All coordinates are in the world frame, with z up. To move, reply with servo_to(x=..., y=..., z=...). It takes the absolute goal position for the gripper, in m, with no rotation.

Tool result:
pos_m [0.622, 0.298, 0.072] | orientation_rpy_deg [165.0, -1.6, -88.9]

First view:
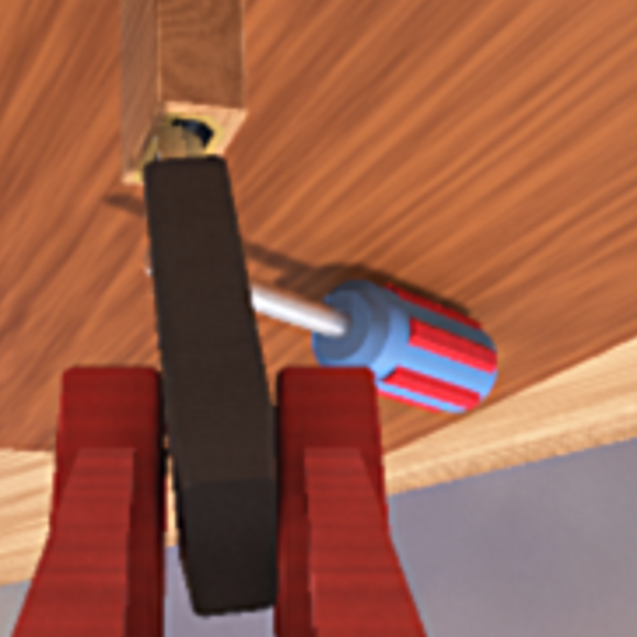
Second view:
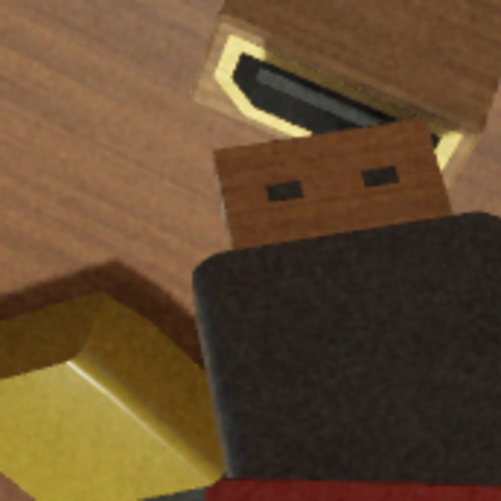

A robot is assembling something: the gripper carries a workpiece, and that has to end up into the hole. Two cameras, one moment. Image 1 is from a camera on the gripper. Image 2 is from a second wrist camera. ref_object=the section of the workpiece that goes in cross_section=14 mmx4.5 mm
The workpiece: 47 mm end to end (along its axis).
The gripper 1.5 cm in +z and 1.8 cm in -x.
servo_to(x=0.604, y=0.298, z=0.087)
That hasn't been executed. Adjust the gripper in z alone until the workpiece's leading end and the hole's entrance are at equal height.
servo_to(x=0.622, y=0.298, z=0.069)
